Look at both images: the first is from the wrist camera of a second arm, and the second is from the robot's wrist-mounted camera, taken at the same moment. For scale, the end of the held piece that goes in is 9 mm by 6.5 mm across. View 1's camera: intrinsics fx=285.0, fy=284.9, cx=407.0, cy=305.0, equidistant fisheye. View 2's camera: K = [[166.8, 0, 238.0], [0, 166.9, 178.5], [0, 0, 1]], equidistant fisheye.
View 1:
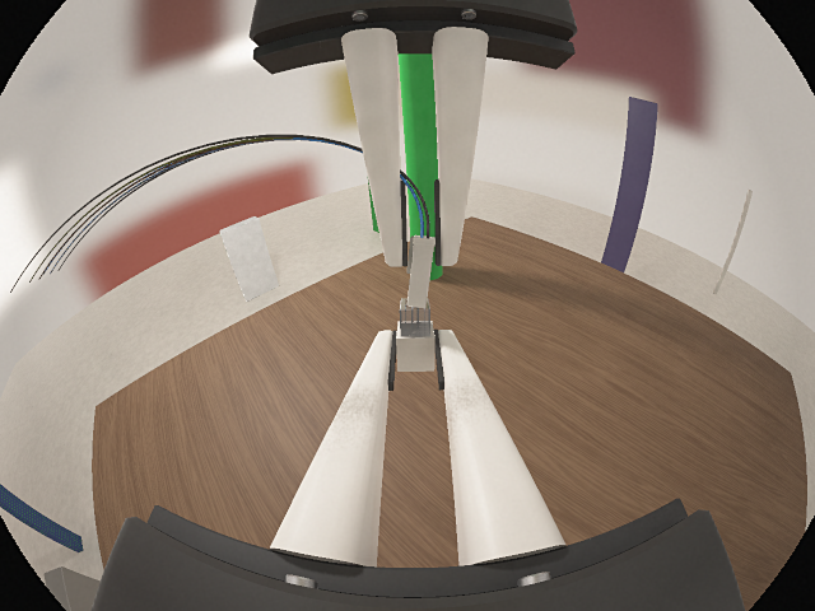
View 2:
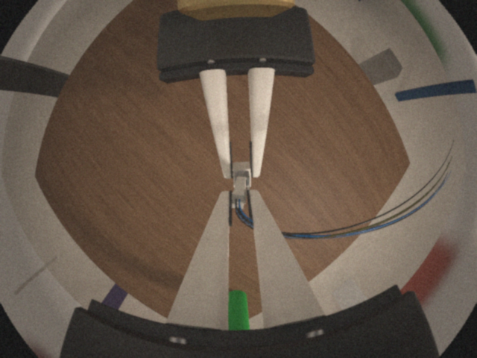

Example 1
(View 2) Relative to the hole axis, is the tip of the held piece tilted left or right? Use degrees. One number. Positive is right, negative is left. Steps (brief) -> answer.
Tip at (241, 181)
20 mm back along its center line: (238, 198)
If it were straight, that would be at (242, 198)
The difference has a component of 4.3 px left
At about 1.63 px/mm, that's 4.3 / 1.63 = 2.6 mm
Its rear end leans asin(2.6 / 20) = 7° that way, so its tip points right
Answer: 7
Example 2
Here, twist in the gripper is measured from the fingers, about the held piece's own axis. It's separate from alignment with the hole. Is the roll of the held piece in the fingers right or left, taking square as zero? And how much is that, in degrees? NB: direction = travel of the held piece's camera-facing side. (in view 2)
Right, 4°
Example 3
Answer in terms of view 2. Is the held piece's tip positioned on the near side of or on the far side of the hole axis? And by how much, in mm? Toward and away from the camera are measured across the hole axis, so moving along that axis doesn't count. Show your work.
View 2: tip at (241, 181), hole at (242, 185)
View 1: tip at (416, 303), hole at (414, 303)
Let g be the gap along the axis, d the offset away from view 2's camera, and s the offset to the right in view 2
s ≈ -0.6 mm
In view 2 it looks -2.6 mm out along the axis: 0.53 g + 0.85 d = -2.6
In view 1 it looks -0.2 mm out along the axis: 0.95 g + 0.32 d - 0.01 s = -0.2
Solving: g = 1.0 mm, d = -3.7 mm
Answer: Near side, 3.7 mm
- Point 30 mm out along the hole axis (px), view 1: (413, 219)
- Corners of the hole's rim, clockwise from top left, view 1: (405, 299), (423, 299), (424, 307), (405, 307)
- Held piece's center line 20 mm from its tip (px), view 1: (423, 246)
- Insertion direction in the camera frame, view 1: [0.03, 0.95, 0.32]
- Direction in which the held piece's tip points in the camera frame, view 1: [-0.11, 0.94, 0.32]
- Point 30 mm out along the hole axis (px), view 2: (244, 212)
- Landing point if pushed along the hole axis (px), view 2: (241, 181)
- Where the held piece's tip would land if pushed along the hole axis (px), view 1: (417, 306)
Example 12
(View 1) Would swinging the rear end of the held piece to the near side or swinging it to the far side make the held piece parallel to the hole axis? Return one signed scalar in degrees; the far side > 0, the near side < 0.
0
